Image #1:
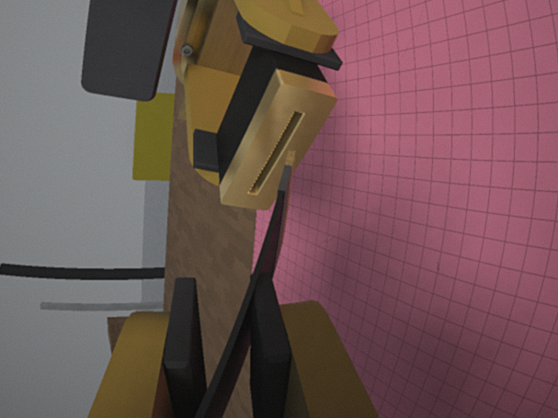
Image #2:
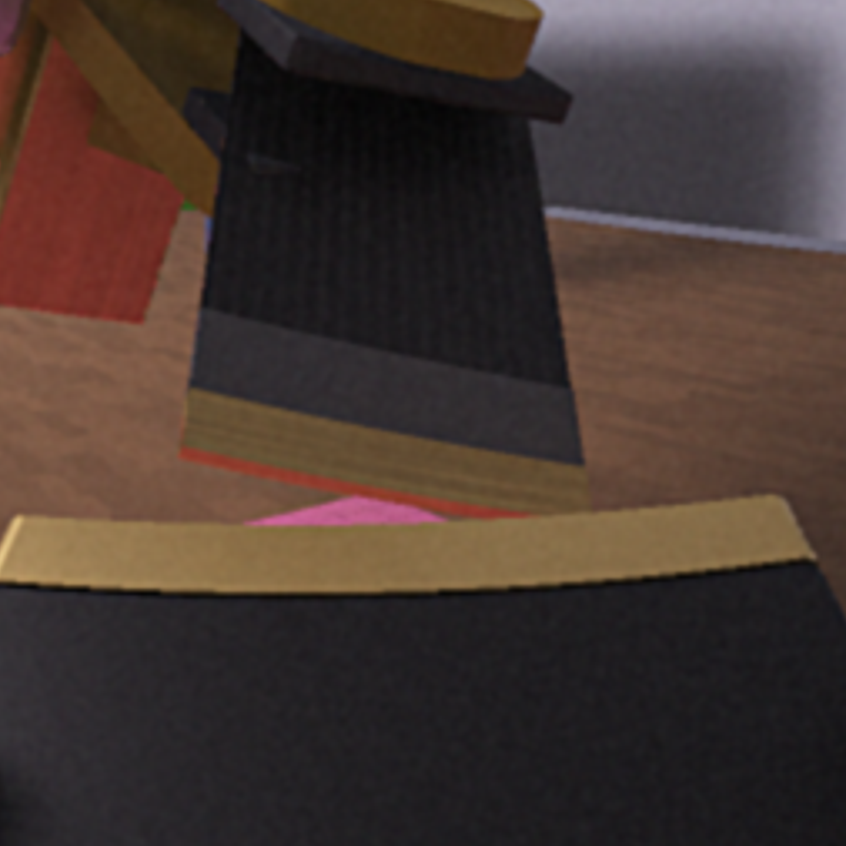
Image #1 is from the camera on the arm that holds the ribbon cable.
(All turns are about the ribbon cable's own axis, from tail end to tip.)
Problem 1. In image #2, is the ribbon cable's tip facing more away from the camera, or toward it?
toward
